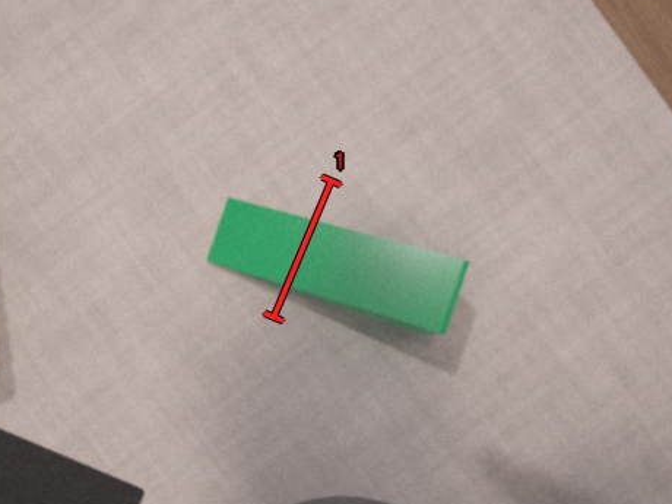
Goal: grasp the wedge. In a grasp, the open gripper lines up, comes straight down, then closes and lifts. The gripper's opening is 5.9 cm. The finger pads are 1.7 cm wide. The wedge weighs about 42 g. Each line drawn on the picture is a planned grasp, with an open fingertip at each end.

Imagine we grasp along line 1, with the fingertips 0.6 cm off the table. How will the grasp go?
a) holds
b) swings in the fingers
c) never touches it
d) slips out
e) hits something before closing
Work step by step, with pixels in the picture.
Open fingertips: [273, 317] and [331, 180]
Way in: clear.
The fingers overlap it by 1.2 cm from their tips.
Width at the pads: 2.7 cm
Once gripped, the pads press on it head-on.
Weight: about 42 g
Center of mass: [359, 273], 2.4 cm horizontally from the middle of where it's gripped
The pads can hold that.
Answer: a
